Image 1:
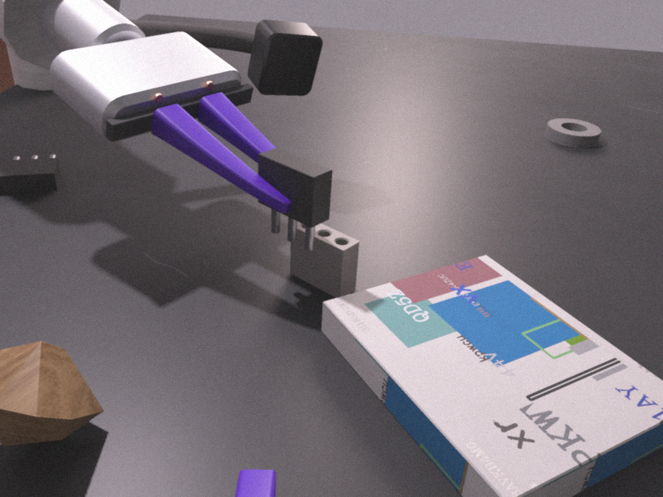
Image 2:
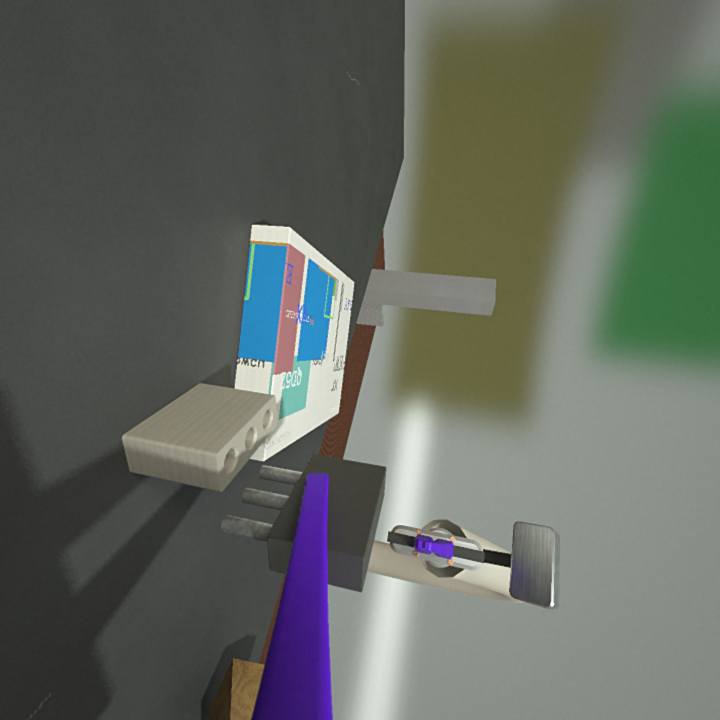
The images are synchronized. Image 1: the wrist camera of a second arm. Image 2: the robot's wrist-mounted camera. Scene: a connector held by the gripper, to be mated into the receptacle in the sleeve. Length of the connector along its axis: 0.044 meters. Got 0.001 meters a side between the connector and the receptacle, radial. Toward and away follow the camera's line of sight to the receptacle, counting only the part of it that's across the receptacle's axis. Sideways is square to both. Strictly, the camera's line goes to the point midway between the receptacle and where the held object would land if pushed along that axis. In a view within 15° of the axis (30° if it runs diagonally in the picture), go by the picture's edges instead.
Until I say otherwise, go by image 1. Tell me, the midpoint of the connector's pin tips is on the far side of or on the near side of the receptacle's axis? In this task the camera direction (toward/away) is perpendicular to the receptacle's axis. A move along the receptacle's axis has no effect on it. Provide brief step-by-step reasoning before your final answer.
Image 1: tip at [291, 239], receptacle at [324, 233]
Image 2: tip at [245, 495], receptacle at [251, 437]
Let g be the gap along the axis, d the offset away from image 1's camera, and s the offset to the right in image 1
s ≈ -16.9 mm
In image 1 it looks -4.3 mm out along the axis: 0.87 g + 0.49 d + 0.01 s = -4.3
In image 2 it looks 2.6 mm out along the axis: 0.9 g - 0.42 d + 0.08 s = 2.6
Solving: g = 0.2 mm, d = -8.9 mm
Final answer: near side
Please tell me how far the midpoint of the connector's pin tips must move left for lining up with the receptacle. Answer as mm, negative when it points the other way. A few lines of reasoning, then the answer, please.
Tip at [291, 239], receptacle at [324, 233]
Gap along the axis ≈ 0.3 mm
Pushed straight in, it lands at [291, 240]
Its miss has a component of 32.3 px left
Scale that way ≈ 1.91 px/mm
Offset = 32.3 / 1.91 = 16.9 mm
Final answer: -16.9
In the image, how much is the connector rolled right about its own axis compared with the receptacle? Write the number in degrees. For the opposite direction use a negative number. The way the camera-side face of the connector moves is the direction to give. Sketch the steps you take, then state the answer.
Across its tip, its midline runs from [272, 229] to [312, 250]
Matched to the receptacle, that would run from [272, 229] to [312, 250]
So it's rolled about 0°
Final answer: 0
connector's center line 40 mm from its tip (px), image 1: [294, 168]
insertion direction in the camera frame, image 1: [-0.05, 0.86, 0.51]
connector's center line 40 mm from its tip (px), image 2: [364, 519]
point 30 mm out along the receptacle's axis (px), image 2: [339, 454]
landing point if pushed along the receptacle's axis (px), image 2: [244, 495]
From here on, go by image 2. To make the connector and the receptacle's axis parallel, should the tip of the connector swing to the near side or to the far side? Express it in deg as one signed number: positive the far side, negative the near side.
0
